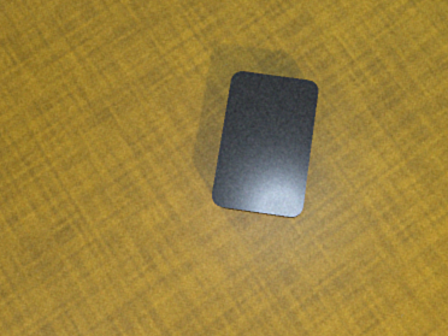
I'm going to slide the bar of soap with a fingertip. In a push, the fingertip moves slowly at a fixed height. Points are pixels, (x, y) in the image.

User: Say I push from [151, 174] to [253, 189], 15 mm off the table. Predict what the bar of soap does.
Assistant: It slides, and turns counterclockwise by about 30° (seen from above).
